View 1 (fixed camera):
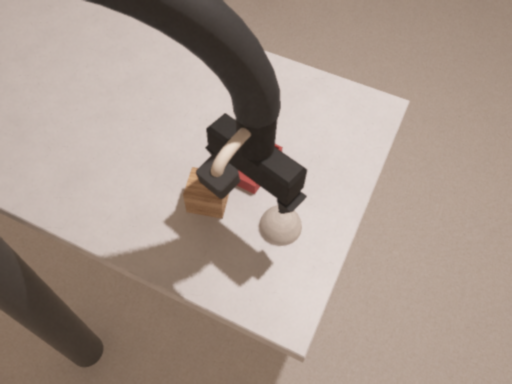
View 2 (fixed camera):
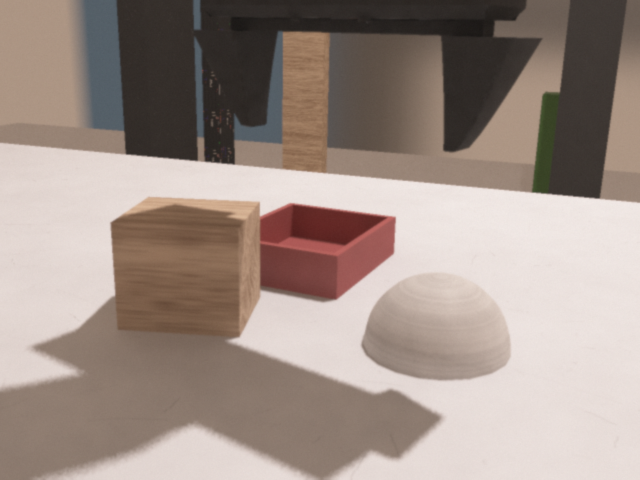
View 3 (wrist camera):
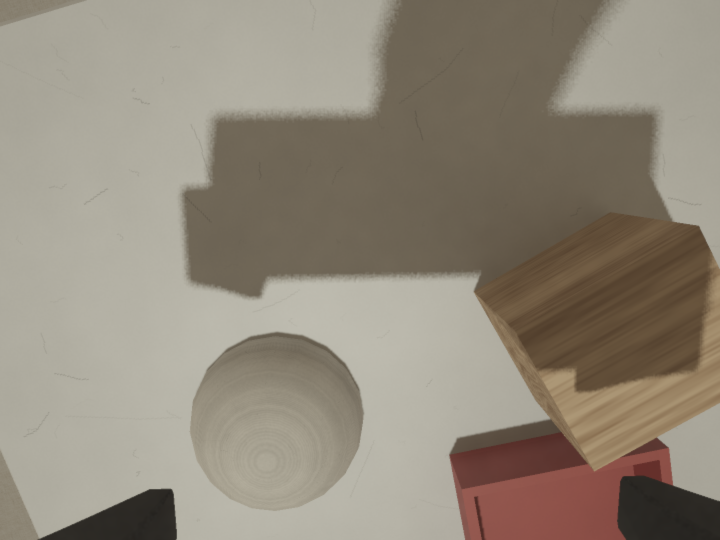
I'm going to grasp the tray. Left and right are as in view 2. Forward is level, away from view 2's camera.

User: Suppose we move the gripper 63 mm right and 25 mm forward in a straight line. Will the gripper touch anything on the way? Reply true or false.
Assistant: false
